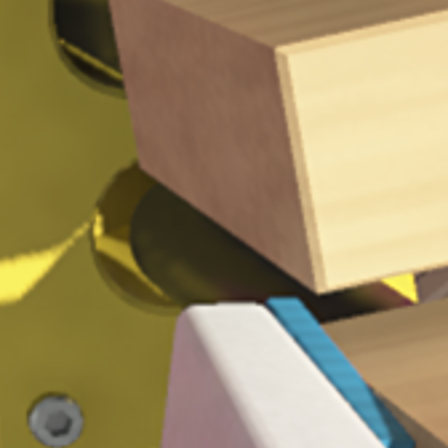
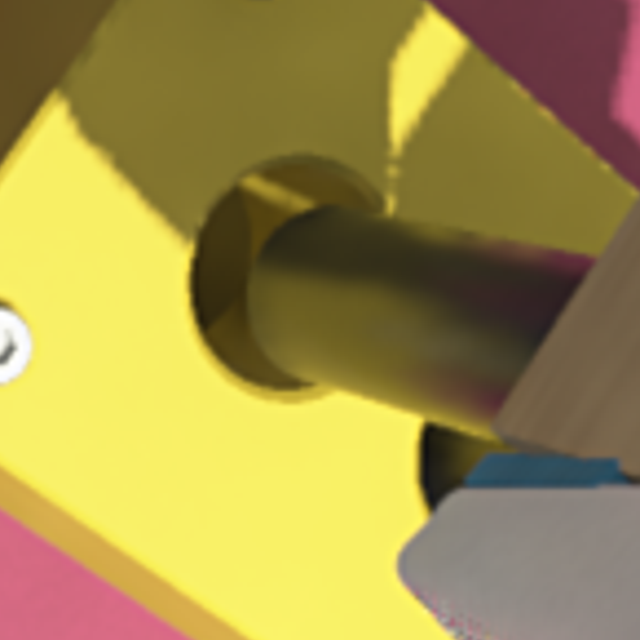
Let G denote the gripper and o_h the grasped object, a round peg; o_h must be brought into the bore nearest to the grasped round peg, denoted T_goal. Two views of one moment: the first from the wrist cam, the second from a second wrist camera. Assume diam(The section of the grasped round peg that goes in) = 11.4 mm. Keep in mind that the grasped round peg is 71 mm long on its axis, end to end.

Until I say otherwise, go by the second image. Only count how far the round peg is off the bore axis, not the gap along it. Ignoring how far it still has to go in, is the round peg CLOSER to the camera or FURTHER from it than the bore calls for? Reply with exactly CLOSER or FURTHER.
FURTHER
